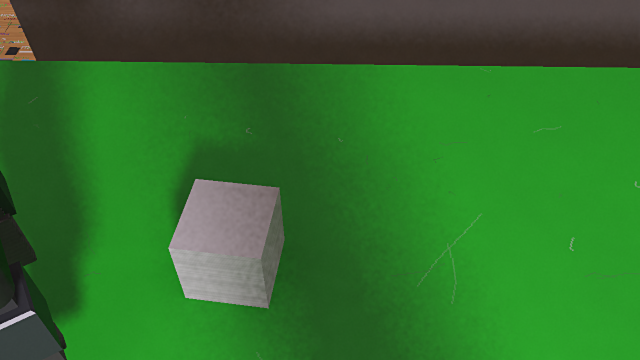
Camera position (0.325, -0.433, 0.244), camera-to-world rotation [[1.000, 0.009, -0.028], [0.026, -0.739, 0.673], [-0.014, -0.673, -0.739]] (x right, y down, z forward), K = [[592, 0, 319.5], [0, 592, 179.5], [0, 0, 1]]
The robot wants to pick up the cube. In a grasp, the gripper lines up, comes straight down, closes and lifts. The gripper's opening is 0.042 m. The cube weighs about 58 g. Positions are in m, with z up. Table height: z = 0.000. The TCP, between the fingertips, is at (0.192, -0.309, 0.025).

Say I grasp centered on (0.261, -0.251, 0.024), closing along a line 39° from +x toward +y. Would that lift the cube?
No.
